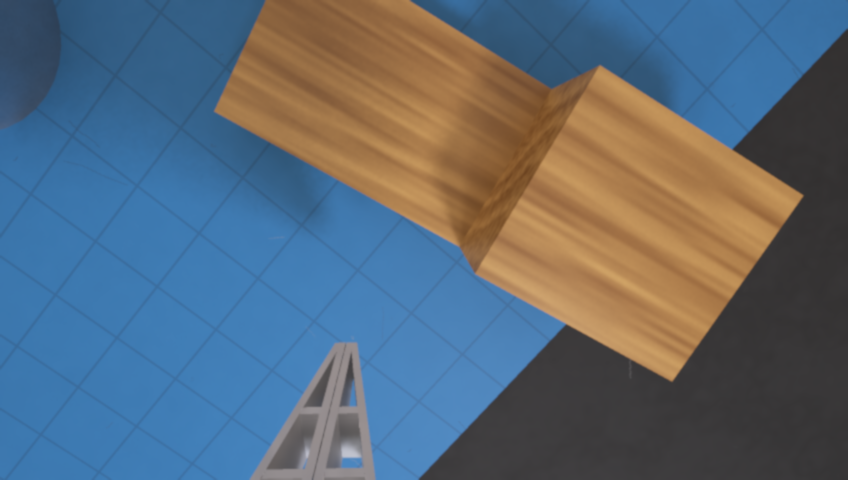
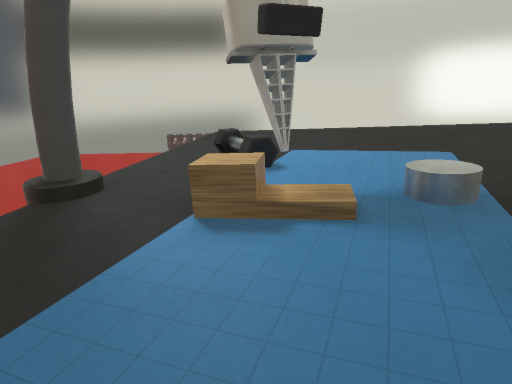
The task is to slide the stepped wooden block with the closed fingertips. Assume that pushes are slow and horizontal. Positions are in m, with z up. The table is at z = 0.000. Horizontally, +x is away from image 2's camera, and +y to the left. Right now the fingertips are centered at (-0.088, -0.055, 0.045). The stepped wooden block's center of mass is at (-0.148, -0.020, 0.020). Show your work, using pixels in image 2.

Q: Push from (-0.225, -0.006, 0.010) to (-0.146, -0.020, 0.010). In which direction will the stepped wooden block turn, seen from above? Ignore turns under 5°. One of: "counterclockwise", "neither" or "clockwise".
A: Center of mass: (254, 188)
Path: (237, 230) to (255, 198)
The line of the push goes through the center of mass.
That leaves almost no lever to turn it.
Answer: neither
